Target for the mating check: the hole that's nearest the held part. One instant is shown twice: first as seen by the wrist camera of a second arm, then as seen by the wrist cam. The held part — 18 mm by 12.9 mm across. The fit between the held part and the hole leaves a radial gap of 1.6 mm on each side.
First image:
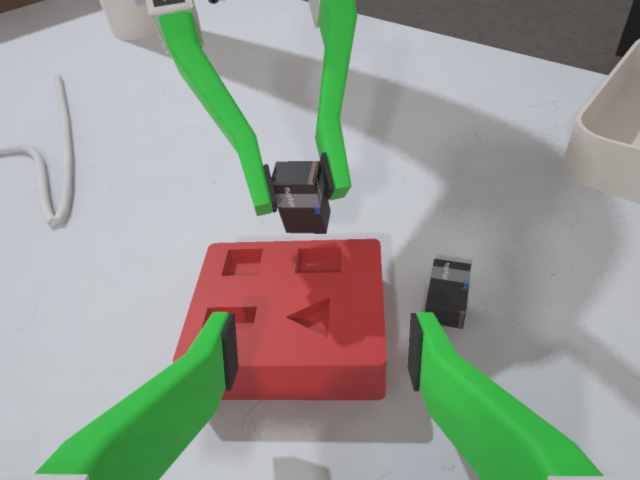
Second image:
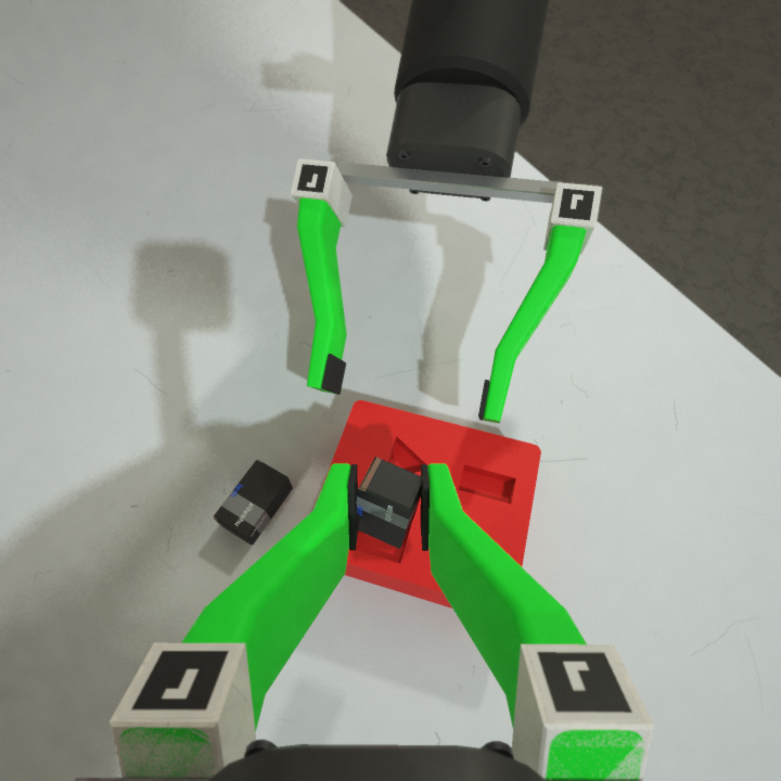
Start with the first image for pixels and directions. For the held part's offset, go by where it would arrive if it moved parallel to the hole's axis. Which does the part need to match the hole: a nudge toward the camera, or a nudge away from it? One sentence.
It needs a nudge toward the camera.
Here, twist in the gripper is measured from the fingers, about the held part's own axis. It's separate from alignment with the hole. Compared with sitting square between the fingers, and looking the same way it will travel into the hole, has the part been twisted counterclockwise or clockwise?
clockwise
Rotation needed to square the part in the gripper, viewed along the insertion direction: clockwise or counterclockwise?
Counterclockwise
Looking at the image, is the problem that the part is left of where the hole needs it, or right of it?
It's left of it.
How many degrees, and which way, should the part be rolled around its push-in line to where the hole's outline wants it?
7.1° counterclockwise.
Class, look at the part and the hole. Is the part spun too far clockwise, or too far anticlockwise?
clockwise
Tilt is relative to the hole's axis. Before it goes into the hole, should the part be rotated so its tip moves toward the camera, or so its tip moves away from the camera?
It should be rotated so its tip moves toward the camera.
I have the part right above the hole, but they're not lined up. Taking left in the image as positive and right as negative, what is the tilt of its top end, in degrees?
5.4°
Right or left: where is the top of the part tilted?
left
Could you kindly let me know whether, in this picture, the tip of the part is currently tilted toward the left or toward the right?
The tip is tilted toward the right.
